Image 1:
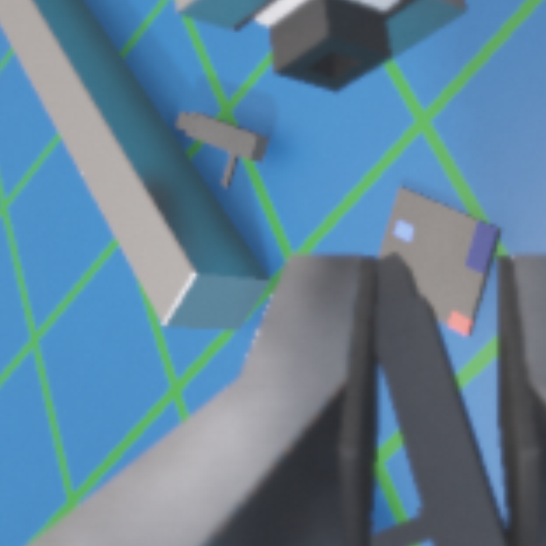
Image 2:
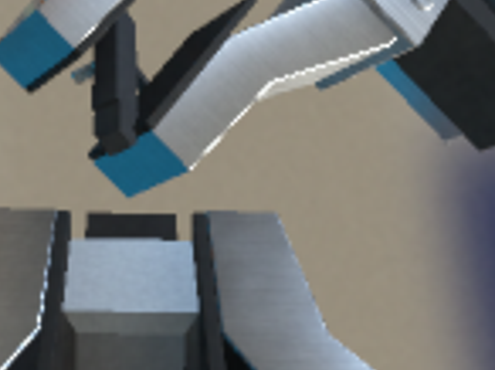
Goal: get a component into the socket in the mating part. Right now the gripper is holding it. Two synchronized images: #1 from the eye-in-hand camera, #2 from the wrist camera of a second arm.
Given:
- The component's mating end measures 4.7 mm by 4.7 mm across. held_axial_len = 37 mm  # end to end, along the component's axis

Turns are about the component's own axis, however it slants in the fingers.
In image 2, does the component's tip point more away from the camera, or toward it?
toward
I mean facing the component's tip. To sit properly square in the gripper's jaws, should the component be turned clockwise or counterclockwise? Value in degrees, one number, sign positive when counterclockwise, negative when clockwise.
16
